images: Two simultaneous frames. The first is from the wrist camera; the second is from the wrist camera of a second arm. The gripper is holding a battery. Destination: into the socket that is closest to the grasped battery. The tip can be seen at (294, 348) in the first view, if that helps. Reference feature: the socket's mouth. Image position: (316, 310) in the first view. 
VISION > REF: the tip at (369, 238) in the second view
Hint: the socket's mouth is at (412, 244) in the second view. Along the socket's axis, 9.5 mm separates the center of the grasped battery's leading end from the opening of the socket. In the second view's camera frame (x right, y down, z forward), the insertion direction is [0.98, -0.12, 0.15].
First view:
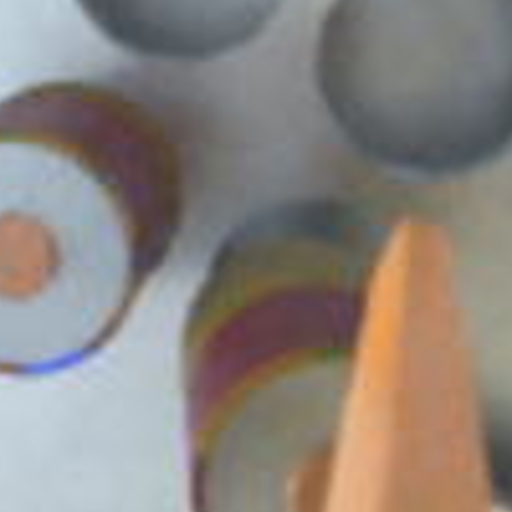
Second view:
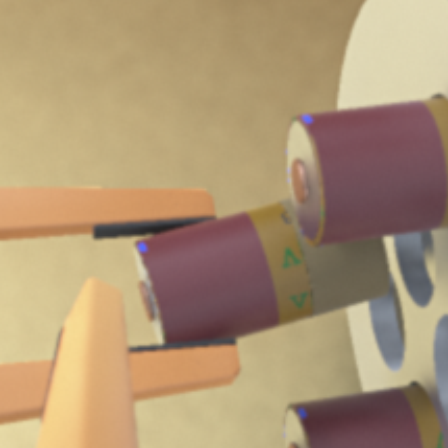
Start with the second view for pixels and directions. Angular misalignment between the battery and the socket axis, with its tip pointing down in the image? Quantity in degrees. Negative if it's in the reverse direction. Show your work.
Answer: Tip at (369, 238)
50 mm back along its center line: (149, 300)
If it were straight, that would be at (144, 269)
The difference has a component of 31.6 px down in the image
At about 4.73 px/mm, that's 31.6 / 4.73 = 6.7 mm
Its back end leans asin(6.7 / 50) = 8° that way, so its tip points up in the image
Final answer: -8
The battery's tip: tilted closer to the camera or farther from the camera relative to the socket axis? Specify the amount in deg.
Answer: 3 degrees closer
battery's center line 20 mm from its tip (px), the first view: (309, 396)
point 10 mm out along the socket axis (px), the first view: (312, 334)
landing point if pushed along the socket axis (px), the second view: (410, 232)
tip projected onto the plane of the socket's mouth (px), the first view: (298, 325)
